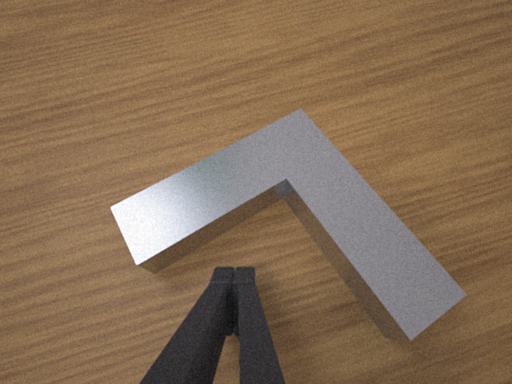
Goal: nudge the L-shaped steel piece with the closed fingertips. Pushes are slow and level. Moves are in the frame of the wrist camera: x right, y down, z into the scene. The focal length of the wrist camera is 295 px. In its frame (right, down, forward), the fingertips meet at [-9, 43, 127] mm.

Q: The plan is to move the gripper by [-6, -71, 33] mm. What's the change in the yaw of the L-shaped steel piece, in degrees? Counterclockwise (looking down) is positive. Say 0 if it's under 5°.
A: -44
